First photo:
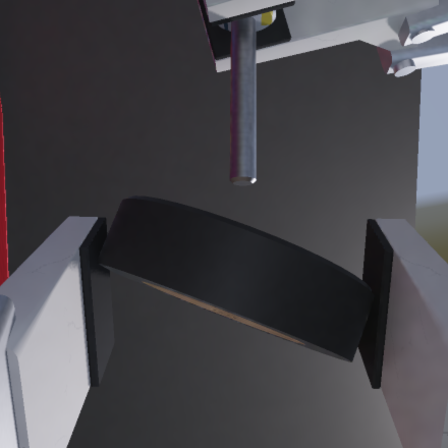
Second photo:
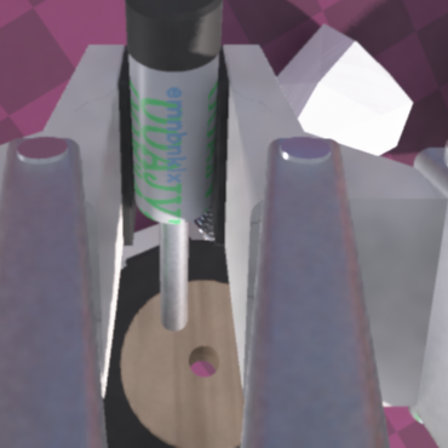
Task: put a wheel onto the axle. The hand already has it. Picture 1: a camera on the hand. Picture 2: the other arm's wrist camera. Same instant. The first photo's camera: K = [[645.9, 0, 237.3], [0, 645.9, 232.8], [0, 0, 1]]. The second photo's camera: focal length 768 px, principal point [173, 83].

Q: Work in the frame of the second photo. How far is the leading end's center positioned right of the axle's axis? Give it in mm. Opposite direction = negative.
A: +5
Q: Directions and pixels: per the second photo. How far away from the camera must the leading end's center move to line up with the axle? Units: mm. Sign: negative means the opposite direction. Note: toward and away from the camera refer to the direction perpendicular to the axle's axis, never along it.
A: +1
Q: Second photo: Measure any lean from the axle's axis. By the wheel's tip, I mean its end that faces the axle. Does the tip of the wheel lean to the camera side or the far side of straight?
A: It leans to the camera side, by 21°.
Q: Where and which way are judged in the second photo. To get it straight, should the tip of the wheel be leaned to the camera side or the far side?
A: Lean it 21° to the far side.
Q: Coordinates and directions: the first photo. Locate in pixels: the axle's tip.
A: [242, 183]
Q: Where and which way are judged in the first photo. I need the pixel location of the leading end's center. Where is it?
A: [247, 248]
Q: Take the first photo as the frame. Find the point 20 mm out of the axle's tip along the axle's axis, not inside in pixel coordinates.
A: [242, 308]
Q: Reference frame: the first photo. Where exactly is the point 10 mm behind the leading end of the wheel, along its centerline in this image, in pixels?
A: [226, 304]
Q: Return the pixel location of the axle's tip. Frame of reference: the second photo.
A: [173, 322]
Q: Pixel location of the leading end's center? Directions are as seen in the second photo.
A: [204, 361]
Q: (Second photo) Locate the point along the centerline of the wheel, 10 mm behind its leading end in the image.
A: [202, 374]
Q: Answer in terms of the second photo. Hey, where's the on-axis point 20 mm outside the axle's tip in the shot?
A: [173, 390]
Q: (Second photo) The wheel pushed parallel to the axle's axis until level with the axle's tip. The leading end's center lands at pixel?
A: [205, 326]
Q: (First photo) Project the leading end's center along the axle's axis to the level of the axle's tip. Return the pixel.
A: [248, 191]
